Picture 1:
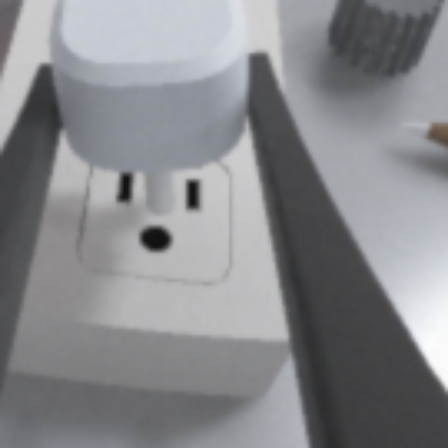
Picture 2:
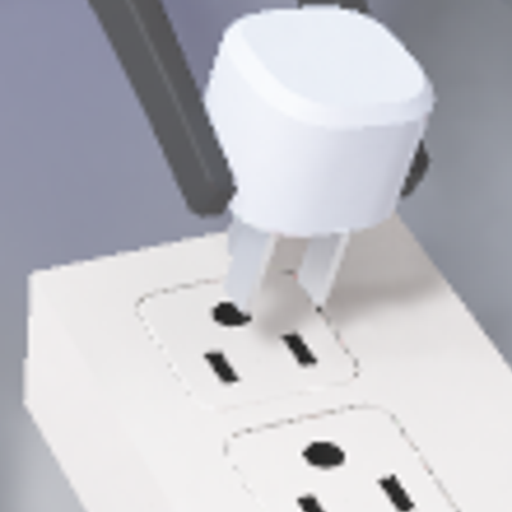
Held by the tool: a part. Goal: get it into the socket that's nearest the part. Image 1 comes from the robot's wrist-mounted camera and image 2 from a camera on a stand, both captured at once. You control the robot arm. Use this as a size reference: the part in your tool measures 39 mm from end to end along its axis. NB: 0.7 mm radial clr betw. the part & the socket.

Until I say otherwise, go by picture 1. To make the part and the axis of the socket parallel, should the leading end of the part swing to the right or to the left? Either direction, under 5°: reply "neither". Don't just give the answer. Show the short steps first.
Leading end at (160, 181)
30 mm back along its center line: (150, 53)
If it were straight, that would be at (187, 60)
The difference has a component of 37.6 px to the left
At about 6.72 px/mm, that's 37.6 / 6.72 = 5.6 mm
Its top leans asin(5.6 / 30) = 11° that way, so its leading end points to the right
Answer: Left

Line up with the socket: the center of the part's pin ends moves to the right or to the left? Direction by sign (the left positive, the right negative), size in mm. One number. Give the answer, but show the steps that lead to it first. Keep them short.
Leading end at (160, 181), socket at (157, 212)
Gap along the axis ≈ 10.8 mm
Pushed straight in, it lands at (153, 215)
Its miss has a component of 4.0 px to the left
Scale that way ≈ 5.52 px/mm
Offset = 4.0 / 5.52 = 0.7 mm
Answer: -0.7
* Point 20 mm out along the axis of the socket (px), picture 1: (173, 145)
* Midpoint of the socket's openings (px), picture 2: (247, 337)
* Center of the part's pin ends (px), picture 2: (257, 276)
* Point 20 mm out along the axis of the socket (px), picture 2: (259, 229)
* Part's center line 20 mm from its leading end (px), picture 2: (295, 165)
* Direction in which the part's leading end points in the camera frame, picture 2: [-0.20, 0.67, 0.71]
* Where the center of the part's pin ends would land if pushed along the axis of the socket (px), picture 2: (250, 333)
